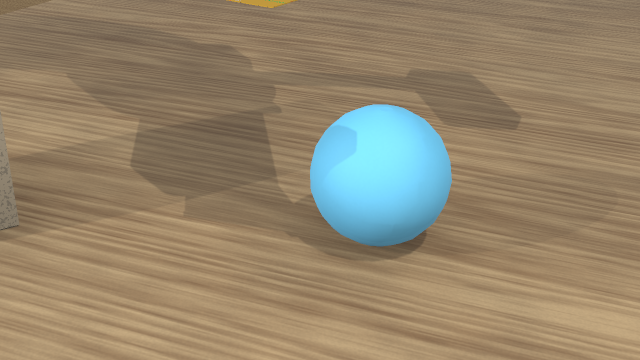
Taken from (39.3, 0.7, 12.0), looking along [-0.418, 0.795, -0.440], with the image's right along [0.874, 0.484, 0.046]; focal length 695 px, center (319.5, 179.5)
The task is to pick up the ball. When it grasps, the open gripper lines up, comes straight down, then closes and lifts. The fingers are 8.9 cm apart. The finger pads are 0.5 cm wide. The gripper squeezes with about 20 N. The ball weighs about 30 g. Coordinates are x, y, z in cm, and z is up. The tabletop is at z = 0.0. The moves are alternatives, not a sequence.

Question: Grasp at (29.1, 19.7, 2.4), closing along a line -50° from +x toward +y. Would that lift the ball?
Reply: No.

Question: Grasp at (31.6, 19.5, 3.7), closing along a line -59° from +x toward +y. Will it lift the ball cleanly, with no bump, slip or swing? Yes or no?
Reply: No
